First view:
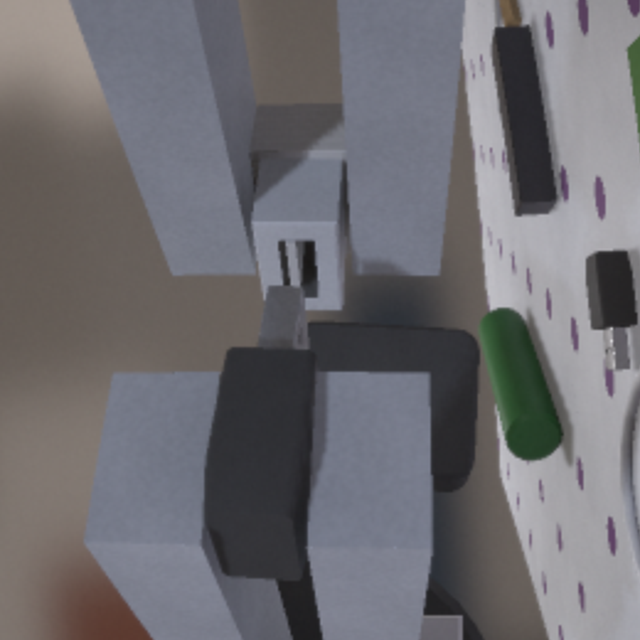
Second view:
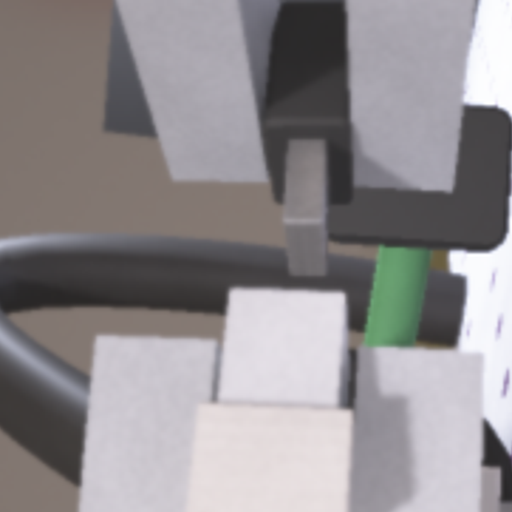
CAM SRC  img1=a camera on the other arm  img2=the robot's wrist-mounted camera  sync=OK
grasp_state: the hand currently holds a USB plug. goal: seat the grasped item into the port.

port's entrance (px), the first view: (299, 270)
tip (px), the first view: (289, 316)
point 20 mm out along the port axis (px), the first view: (288, 387)
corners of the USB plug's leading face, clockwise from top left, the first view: (267, 283), (303, 285), (309, 347), (275, 345)
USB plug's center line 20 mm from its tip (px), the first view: (269, 446)
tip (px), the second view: (305, 249)
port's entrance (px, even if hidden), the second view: (294, 328)
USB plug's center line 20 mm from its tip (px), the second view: (312, 117)
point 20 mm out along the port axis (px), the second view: (308, 171)
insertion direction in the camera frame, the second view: [-0.05, 0.95, -0.32]
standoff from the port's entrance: 12.5 mm
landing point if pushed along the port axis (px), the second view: (297, 347)
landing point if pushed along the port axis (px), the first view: (296, 245)
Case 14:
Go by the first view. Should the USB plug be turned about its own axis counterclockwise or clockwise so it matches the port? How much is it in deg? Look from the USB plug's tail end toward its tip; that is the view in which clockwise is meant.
0 deg
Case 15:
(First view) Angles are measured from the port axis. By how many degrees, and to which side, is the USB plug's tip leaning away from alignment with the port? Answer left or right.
3 degrees, right
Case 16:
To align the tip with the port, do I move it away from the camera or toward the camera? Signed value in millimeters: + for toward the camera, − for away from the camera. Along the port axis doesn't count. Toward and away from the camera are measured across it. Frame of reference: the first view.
-5.1
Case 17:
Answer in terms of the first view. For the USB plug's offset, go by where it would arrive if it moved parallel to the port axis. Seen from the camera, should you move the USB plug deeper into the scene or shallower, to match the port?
Deeper
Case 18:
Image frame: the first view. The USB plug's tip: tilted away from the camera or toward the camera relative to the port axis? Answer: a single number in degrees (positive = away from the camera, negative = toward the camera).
3
